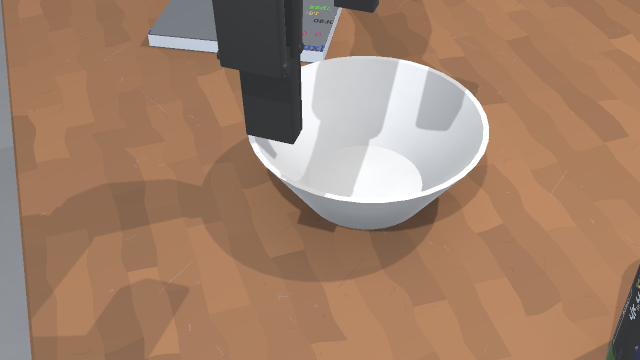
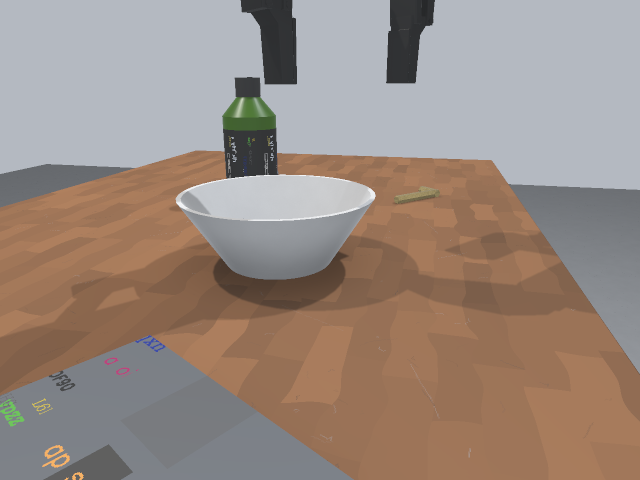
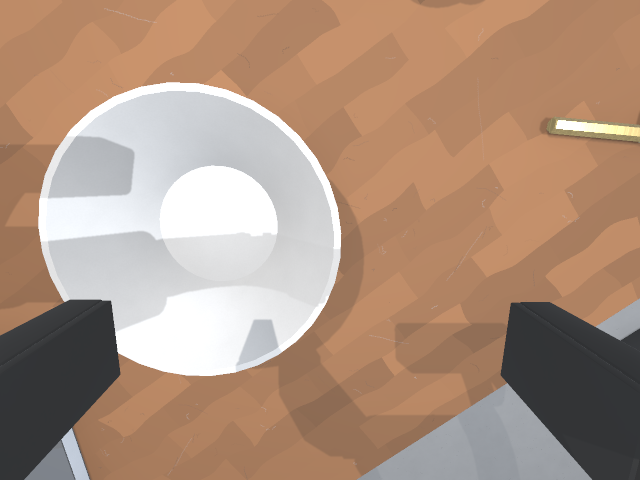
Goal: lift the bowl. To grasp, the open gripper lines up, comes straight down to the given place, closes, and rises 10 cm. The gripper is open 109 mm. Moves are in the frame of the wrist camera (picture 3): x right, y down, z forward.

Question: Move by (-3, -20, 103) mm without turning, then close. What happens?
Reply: It swings in the fingers, since they grip too far from its center of mass.

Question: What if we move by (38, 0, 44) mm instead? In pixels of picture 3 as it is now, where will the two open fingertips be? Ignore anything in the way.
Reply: (273, 307) and (538, 308)

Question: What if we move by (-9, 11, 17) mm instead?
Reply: (122, 356) and (450, 357)
